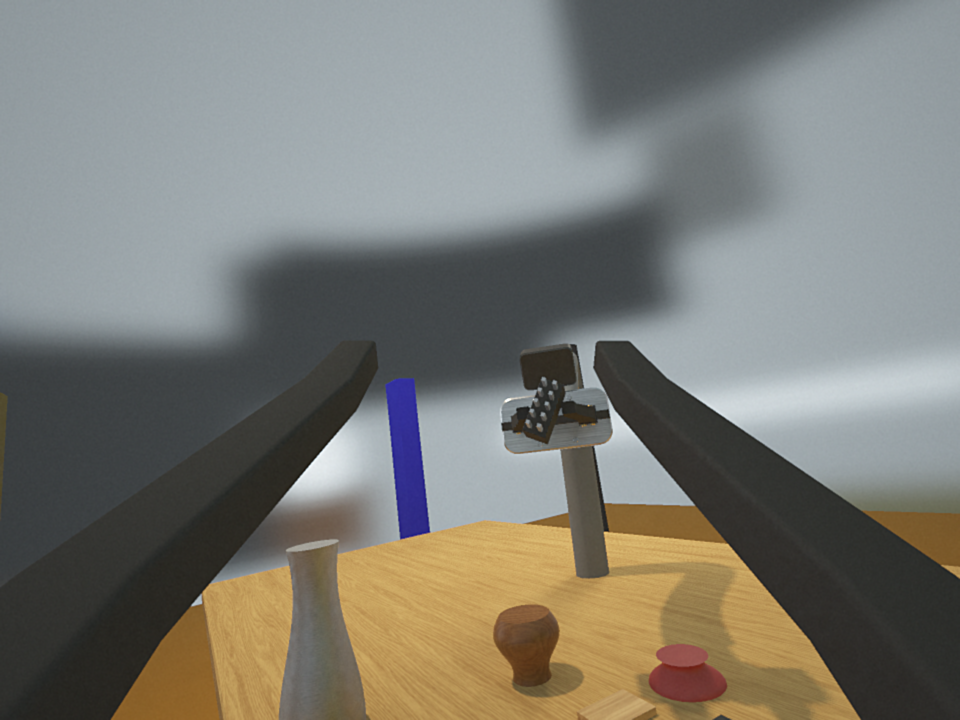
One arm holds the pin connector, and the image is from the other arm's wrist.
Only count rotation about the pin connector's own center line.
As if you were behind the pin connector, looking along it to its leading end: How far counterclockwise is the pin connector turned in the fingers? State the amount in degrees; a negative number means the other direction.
26

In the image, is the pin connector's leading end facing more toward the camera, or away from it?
toward
